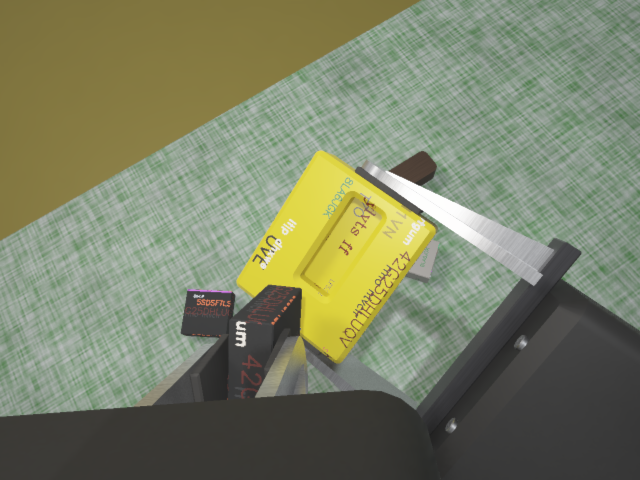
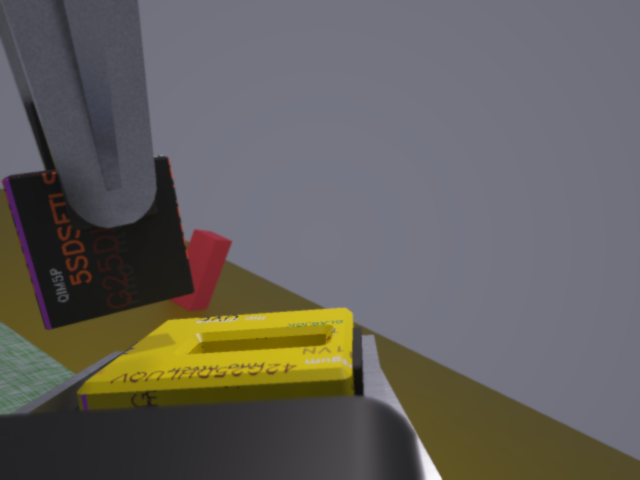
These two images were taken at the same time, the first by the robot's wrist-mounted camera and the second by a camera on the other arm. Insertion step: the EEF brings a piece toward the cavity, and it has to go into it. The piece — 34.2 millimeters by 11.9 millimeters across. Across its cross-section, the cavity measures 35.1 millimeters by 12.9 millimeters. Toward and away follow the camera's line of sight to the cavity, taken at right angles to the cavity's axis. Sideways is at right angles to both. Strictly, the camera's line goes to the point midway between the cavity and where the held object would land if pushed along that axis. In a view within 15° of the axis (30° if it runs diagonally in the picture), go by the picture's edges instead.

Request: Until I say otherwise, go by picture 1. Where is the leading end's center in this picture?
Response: (282, 335)

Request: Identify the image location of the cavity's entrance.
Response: (338, 248)

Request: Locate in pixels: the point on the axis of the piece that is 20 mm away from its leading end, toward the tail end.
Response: (265, 359)

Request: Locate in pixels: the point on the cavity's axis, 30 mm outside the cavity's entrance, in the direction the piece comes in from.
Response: (310, 258)

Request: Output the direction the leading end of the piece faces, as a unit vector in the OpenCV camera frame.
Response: [0.17, -0.17, 0.97]

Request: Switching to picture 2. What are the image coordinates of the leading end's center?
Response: (123, 303)

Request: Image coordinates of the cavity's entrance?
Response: (256, 338)

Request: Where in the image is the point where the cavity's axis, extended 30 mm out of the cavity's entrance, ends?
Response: (243, 222)

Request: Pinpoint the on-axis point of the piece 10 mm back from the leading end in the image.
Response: (114, 266)

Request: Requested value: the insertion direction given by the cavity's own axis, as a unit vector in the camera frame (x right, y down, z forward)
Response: [0.09, 0.99, 0.12]

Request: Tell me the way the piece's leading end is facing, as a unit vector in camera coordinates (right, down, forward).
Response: [0.10, 0.96, 0.27]

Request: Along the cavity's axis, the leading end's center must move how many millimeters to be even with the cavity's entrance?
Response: 12.4 mm

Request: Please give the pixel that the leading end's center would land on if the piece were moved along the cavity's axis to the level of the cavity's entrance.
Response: (130, 350)

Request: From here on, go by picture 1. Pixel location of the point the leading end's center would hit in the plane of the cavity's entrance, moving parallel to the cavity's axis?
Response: (295, 325)

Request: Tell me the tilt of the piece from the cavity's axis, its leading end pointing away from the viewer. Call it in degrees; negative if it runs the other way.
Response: 4

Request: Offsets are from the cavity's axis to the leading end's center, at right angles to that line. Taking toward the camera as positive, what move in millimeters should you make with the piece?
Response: 28.3 mm

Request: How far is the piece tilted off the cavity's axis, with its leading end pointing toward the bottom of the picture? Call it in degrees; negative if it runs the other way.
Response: -8

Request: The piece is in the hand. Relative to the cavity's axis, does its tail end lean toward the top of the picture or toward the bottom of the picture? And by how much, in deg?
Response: 8° down

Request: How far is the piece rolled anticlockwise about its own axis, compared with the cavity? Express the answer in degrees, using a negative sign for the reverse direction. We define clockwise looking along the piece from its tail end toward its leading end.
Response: 29

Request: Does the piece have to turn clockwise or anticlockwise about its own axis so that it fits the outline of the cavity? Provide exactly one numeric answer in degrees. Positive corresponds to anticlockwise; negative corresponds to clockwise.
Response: -29

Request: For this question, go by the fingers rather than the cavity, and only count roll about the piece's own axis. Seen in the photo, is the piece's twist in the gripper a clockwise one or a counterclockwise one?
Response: It's a clockwise twist.

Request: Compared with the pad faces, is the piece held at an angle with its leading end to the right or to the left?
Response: Right
